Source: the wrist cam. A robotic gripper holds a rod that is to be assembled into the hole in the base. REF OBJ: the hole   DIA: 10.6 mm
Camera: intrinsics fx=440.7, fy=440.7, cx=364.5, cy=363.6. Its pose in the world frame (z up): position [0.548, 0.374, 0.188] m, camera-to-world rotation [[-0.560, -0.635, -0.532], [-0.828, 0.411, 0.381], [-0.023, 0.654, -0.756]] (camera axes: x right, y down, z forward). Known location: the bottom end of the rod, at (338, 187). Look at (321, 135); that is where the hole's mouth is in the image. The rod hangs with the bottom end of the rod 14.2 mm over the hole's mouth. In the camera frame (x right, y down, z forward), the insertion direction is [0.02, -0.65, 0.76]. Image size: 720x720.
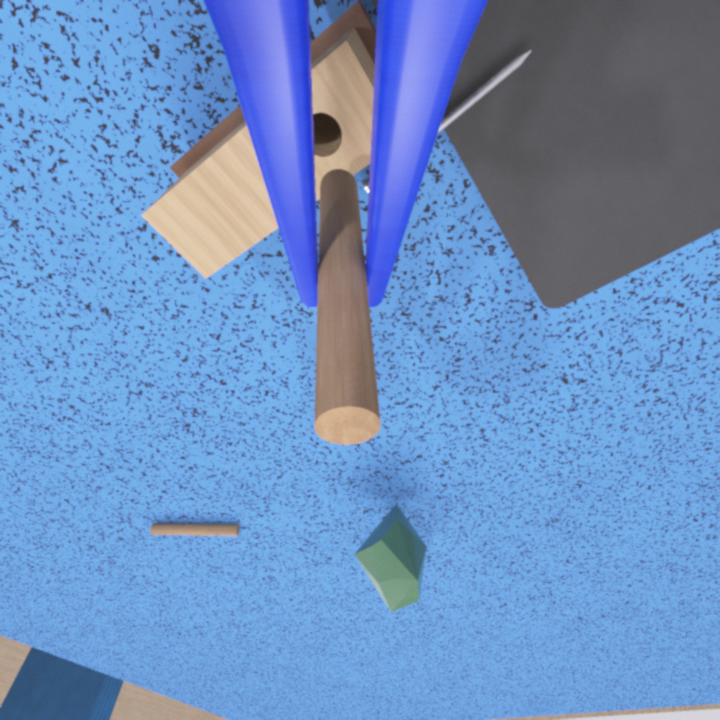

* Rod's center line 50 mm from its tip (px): (343, 322)
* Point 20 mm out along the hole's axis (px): (313, 158)
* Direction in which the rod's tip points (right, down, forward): [-0.06, -0.74, 0.68]
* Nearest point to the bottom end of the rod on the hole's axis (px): (316, 151)
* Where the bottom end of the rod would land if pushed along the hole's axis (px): (342, 169)
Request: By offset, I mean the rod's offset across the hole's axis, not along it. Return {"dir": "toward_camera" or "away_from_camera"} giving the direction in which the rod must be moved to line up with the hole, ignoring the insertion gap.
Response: {"dir": "toward_camera"}
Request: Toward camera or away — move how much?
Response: 6.3 mm toward the camera.
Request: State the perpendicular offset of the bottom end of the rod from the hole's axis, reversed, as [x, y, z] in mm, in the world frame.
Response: [9.8, -0.5, 0.0]
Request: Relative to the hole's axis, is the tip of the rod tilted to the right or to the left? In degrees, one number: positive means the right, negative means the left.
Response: -6.5
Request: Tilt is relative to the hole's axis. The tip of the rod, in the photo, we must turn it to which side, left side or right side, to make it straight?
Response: right
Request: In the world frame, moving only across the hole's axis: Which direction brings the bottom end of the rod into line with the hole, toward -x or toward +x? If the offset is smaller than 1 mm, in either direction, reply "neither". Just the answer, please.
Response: +x
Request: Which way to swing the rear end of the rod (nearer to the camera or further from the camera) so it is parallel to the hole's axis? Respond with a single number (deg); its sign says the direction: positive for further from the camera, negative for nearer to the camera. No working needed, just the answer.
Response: -4.8
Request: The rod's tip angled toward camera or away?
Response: toward
